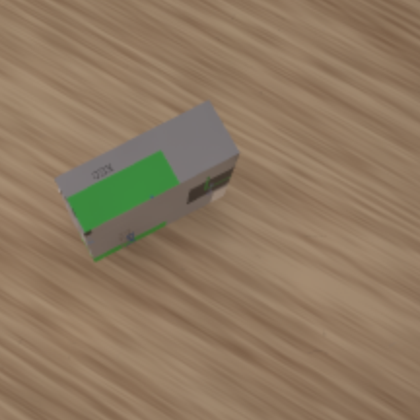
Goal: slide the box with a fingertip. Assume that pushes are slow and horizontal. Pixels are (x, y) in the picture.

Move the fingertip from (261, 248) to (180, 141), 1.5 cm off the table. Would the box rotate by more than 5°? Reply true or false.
true

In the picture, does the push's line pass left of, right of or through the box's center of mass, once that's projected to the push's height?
Right of it

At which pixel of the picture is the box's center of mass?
(147, 187)

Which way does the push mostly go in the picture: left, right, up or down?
up
